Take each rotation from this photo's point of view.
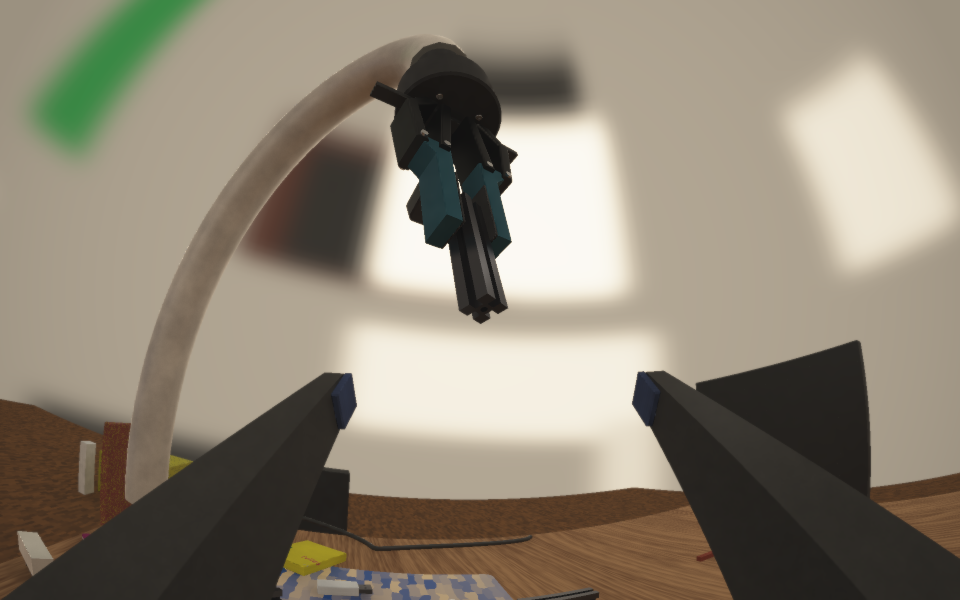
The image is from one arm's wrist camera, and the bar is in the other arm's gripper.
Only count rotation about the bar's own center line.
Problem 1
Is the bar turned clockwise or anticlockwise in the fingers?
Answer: clockwise
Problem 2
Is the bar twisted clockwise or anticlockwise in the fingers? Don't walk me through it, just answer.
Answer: clockwise
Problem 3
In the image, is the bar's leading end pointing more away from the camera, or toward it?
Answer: toward
